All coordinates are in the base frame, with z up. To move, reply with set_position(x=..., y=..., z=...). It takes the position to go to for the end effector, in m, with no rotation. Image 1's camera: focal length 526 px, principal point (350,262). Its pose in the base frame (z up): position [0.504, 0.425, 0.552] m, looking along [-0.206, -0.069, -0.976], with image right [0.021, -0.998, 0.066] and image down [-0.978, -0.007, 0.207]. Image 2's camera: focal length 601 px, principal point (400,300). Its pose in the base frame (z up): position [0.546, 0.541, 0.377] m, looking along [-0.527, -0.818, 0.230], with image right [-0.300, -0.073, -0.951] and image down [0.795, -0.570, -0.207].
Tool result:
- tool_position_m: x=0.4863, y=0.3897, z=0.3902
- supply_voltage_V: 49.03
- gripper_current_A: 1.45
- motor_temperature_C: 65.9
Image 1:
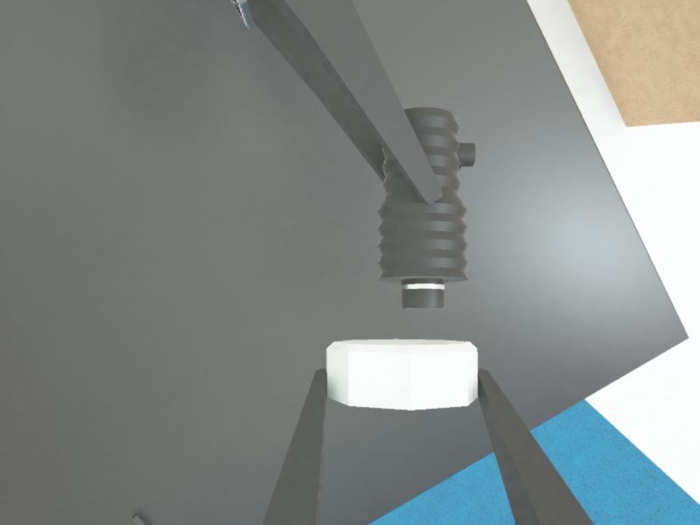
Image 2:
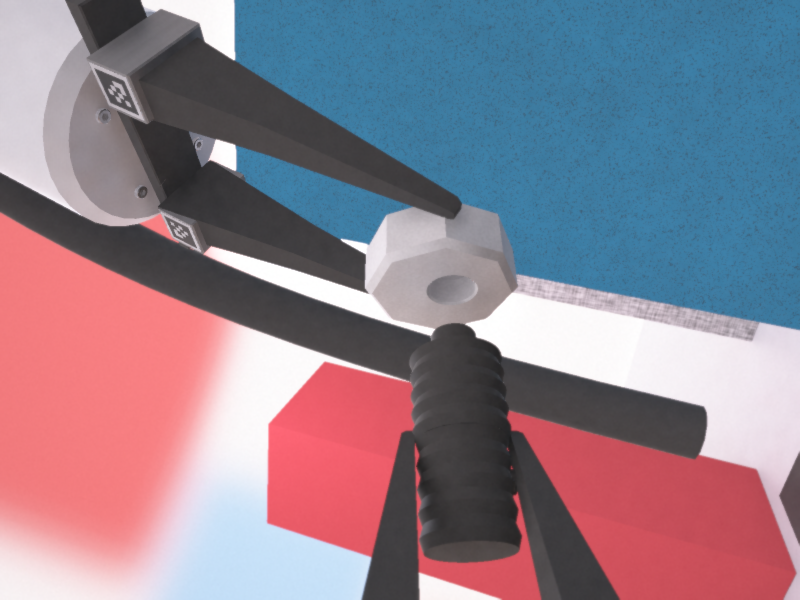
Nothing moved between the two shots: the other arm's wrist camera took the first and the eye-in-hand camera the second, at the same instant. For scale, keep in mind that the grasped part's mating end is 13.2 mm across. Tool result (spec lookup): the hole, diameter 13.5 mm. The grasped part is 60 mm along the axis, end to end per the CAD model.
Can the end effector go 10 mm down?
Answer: set_position(x=0.4863, y=0.3897, z=0.3802)
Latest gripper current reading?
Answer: 1.45 A
